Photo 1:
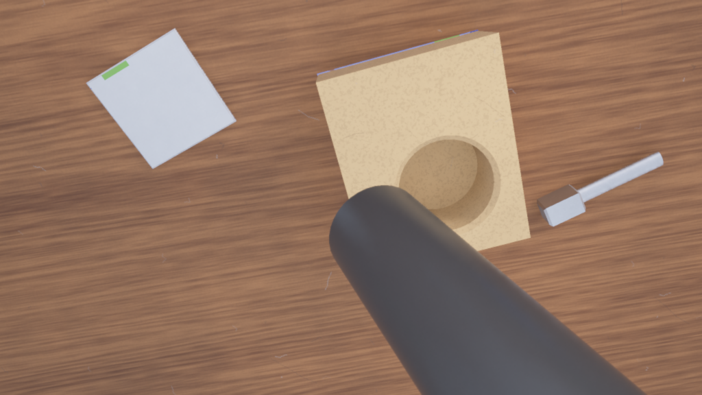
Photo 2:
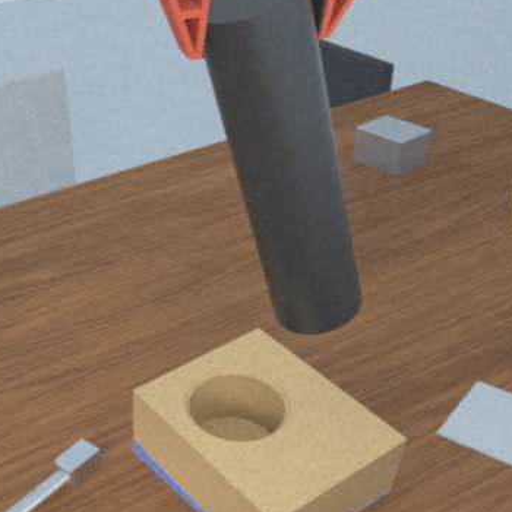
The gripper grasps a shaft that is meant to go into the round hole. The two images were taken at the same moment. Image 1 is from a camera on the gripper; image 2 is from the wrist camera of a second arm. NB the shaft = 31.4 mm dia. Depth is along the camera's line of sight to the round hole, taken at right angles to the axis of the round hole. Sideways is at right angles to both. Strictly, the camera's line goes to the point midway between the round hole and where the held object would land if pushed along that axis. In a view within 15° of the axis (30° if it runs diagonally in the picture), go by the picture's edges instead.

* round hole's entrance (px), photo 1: (447, 188)
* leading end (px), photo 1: (377, 232)
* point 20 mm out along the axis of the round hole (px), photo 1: (459, 206)
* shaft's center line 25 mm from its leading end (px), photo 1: (412, 272)
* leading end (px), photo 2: (317, 304)
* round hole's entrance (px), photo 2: (237, 402)
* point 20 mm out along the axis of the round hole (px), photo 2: (241, 363)
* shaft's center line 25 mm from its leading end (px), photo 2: (305, 251)
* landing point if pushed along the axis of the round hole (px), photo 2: (303, 380)
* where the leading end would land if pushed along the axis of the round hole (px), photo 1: (369, 193)
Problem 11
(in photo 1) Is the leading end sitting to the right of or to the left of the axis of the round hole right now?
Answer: left
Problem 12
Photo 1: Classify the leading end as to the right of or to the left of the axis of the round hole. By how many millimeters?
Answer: left, 28.1 mm
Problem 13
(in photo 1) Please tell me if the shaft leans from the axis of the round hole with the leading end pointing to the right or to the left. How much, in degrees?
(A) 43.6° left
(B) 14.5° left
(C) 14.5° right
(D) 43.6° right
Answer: B
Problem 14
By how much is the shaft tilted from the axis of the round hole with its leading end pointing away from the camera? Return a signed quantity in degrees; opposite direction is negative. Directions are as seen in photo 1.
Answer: -11.1
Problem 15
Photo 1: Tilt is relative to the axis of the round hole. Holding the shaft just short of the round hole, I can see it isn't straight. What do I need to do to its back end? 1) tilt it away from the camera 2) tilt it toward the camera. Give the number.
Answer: 2
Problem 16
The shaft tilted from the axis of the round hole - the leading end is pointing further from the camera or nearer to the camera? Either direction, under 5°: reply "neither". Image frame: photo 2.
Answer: further
